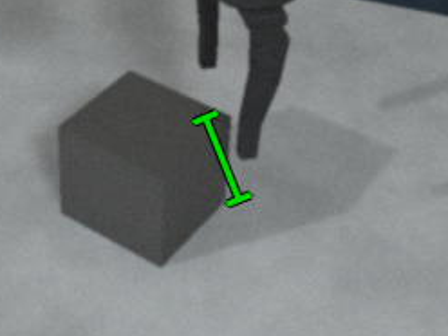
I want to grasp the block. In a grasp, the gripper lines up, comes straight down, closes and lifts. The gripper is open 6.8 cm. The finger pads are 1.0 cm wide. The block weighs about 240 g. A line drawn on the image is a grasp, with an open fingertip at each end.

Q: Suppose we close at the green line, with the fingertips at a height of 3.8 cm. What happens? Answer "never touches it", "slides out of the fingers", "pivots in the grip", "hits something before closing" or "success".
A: slides out of the fingers
